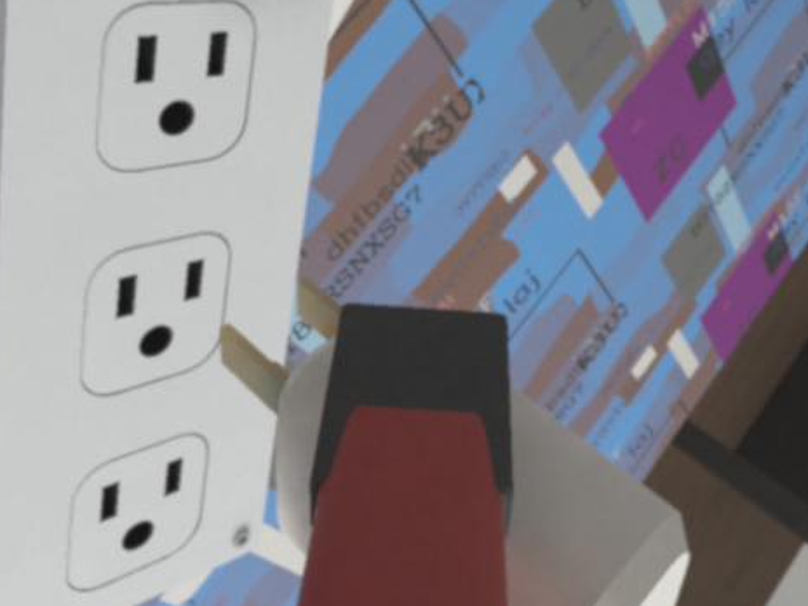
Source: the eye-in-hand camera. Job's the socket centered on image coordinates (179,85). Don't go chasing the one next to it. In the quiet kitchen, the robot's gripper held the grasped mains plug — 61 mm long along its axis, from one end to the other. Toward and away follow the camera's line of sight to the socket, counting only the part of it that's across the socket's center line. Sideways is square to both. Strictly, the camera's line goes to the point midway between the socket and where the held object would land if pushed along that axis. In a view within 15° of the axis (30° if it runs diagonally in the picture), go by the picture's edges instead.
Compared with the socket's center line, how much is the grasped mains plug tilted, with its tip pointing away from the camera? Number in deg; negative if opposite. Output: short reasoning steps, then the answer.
Tip at (263, 344)
50 mm back along its center line: (546, 597)
If it were straight, that would be at (514, 600)
The difference has a component of 31.3 px farther from the camera
At about 4.01 px/mm, that's 31.3 / 4.01 = 7.8 mm
Its tail end leans asin(7.8 / 50) = 9° that way, so its tip points closer to the camera
=> -9
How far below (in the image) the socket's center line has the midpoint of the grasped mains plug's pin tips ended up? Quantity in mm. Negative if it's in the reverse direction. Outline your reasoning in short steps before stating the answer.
Tip at (263, 344), socket at (179, 85)
Gap along the axis ≈ 43.0 mm
Pushed straight in, it lands at (133, 211)
Its miss has a component of 125.4 px down in the image
Scale that way ≈ 6.17 px/mm
Offset = 125.4 / 6.17 = 20.3 mm
=> 20.3
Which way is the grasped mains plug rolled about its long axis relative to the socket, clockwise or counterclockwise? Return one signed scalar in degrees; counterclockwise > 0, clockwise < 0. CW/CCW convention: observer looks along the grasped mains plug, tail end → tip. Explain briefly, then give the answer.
Across its tip, its midline runs from (220, 371) to (303, 318)
Matched to the socket, that would run from (220, 362) to (302, 327)
So it's rolled about 13° counterclockwise
=> 13
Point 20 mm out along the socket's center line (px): (238, 129)
